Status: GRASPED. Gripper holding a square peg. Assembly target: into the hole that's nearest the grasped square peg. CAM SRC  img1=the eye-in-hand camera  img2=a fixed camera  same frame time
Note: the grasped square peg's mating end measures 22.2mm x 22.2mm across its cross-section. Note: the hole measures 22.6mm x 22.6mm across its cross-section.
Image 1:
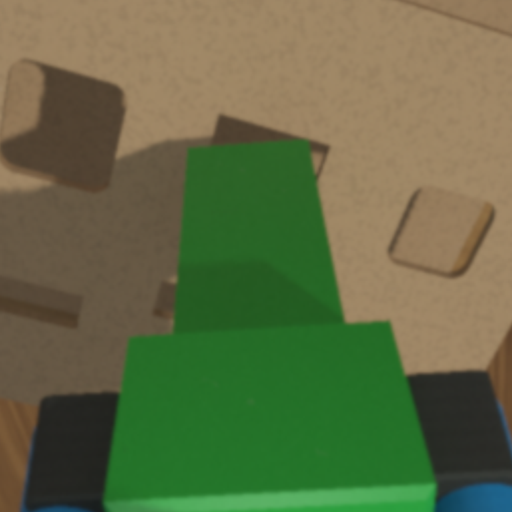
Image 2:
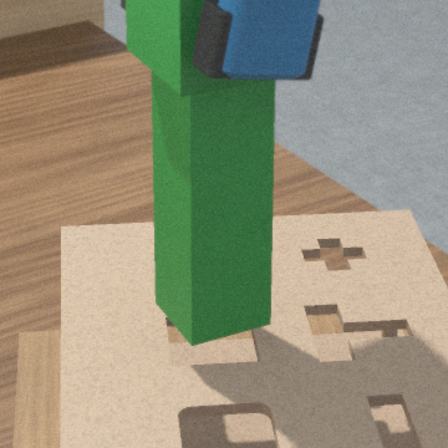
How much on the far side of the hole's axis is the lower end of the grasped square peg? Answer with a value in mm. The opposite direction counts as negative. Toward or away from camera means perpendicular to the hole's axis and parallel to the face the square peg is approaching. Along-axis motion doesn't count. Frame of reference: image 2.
-2
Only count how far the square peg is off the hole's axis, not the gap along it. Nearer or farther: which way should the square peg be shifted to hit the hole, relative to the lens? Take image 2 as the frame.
Farther
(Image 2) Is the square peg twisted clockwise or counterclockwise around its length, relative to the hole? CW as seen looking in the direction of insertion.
counterclockwise
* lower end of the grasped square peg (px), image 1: (251,199)
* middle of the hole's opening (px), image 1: (257,183)
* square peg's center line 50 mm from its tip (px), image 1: (259,343)
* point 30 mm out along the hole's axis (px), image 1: (263,254)
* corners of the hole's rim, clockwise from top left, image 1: (219,113), (331,145), (293,246), (188,219)
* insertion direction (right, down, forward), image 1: [0.00, -0.61, 0.79]
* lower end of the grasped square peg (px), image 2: (212,313)
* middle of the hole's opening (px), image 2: (211,338)
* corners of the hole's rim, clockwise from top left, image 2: (165,317), (249,312), (260,361), (171,366)
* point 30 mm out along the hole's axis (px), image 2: (211,237)
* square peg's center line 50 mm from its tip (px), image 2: (212,137)
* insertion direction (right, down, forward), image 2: [0.00, 0.93, 0.38]
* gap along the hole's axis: 9 mm
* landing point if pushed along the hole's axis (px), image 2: (212,342)
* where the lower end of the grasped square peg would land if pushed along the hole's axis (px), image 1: (249,181)
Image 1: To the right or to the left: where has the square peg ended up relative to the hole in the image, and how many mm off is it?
To the left, 2 mm
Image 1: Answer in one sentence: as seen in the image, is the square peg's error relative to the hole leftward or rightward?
Its error is leftward.
